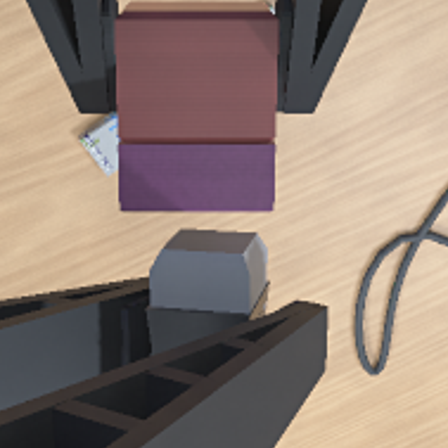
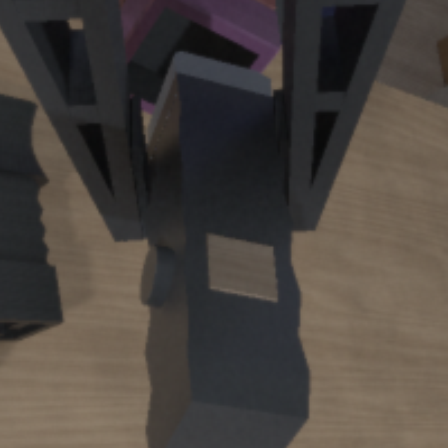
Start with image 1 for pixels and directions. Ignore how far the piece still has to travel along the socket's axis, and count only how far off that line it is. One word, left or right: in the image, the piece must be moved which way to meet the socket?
left

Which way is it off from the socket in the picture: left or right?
Right

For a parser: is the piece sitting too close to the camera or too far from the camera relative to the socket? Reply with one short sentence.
It is too close to the camera.

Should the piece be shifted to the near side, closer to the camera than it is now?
No

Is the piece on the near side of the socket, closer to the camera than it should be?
Yes
